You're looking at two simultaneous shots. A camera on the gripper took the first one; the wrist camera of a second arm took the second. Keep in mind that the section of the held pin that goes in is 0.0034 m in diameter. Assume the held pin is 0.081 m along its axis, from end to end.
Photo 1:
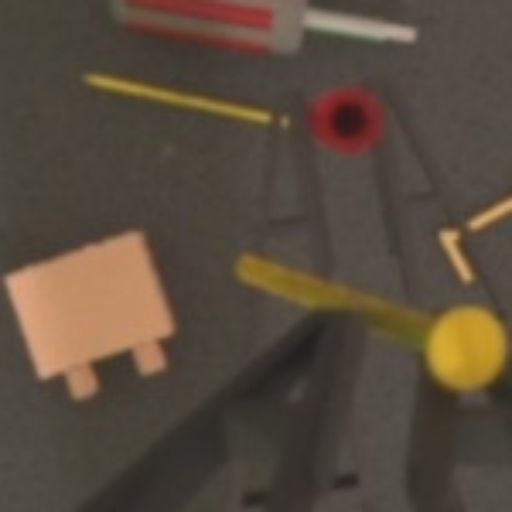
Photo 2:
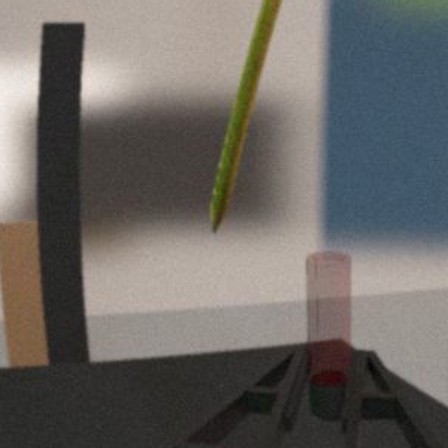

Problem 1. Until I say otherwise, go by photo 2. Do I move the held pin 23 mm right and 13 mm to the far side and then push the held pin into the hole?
No. Tilt the held pin's tail end 14° left and 5° to the far side, pivoting on its tip. Then make that move, and guide it straight in.
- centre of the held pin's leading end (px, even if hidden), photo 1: (238, 264)
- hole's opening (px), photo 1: (349, 121)
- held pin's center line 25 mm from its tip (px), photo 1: (288, 283)
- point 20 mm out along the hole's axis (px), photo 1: (360, 123)
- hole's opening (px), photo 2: (328, 256)
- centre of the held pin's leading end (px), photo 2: (213, 233)
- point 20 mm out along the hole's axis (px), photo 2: (329, 164)
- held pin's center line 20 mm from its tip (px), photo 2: (237, 131)
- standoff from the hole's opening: 9 mm
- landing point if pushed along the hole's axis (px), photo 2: (215, 276)
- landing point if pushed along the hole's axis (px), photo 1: (238, 258)
